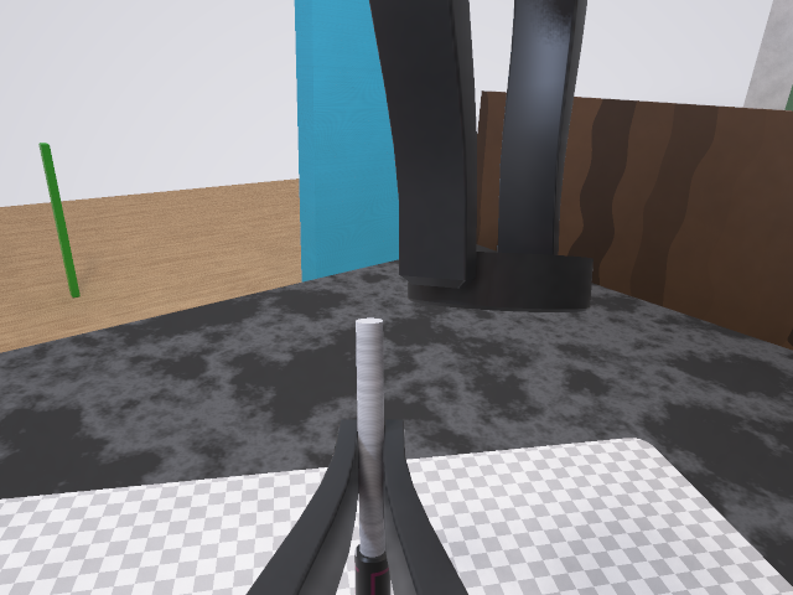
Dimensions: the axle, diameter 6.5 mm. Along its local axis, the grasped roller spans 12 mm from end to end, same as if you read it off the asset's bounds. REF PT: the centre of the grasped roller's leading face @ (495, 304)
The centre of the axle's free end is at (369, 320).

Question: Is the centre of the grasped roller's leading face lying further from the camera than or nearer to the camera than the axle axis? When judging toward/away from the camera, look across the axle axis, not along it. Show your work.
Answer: Leading end at (495, 304), axle at (369, 320)
Gap along the axis ≈ 2.5 mm
Pushed straight on, it lands at (495, 313)
Its miss has a component of 7.9 px further from the camera
Scale that way ≈ 0.79 px/mm
Offset = 7.9 / 0.79 = 10.0 mm
Answer: further
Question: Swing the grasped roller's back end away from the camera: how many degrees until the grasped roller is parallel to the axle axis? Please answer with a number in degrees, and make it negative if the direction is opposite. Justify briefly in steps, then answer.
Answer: If it were straight, the grasped roller would be seen about 80° from end-on
It's seen about 86° from end-on
Its back end leans 86 - 80 = 6° further from the camera, so its leading end points nearer to the camera
Answer: -6
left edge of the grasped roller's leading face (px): (407, 299)
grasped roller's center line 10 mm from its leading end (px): (497, 264)
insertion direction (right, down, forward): [0.01, 0.99, 0.15]
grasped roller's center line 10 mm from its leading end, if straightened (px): (496, 264)
